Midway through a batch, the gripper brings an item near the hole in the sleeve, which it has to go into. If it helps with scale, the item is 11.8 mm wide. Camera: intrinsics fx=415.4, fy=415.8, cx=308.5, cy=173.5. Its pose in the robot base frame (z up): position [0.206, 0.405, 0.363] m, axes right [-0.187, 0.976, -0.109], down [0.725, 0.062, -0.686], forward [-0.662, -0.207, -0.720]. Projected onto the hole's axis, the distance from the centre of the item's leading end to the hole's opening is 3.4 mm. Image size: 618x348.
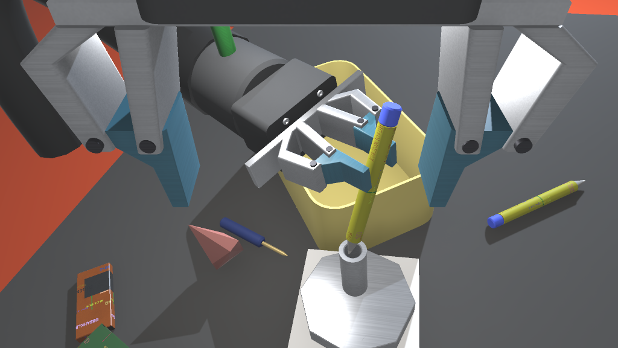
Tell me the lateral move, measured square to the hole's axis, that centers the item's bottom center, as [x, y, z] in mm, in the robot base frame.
[-5.4, 2.1, 0.0]
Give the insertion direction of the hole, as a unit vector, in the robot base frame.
[0.00, 0.00, -1.00]
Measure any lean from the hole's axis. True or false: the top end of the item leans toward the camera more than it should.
False
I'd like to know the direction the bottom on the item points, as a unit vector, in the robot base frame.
[0.28, -0.22, -0.94]
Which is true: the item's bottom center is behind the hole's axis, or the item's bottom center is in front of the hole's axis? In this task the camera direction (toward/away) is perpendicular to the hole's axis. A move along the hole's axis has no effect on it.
in front
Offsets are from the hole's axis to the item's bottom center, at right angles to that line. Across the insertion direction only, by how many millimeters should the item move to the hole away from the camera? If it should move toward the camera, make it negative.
+5 mm
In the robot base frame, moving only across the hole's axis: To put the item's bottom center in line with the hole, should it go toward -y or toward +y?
+y
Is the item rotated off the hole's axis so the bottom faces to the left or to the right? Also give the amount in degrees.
left, 15°
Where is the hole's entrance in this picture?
[352, 250]
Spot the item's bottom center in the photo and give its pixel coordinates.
[349, 253]
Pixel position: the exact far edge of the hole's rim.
[352, 242]
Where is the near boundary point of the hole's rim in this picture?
[353, 257]
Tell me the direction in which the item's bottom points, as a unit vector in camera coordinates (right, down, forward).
[-0.16, 0.83, 0.54]
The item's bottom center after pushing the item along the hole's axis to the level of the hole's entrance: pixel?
[349, 255]
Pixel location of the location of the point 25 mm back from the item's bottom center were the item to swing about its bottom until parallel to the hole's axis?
[347, 234]
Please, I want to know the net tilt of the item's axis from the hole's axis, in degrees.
21°
